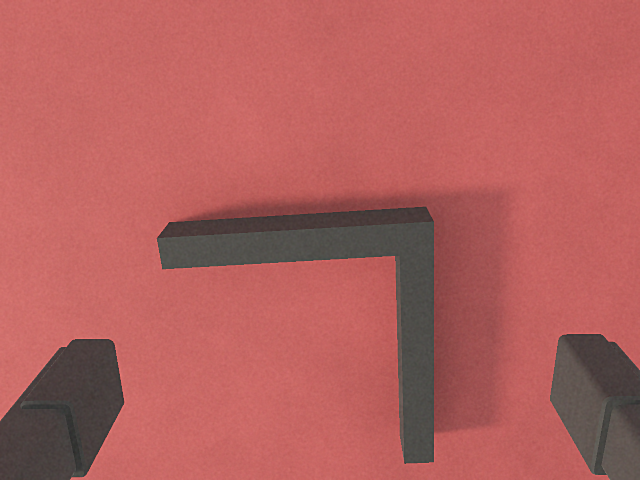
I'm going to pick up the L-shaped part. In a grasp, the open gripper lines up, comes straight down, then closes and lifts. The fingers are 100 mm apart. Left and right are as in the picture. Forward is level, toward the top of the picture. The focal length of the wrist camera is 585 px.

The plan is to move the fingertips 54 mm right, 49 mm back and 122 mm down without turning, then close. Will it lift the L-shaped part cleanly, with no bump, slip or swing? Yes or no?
Yes

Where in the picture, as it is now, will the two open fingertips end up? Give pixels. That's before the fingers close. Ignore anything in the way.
(340, 312) and (561, 309)
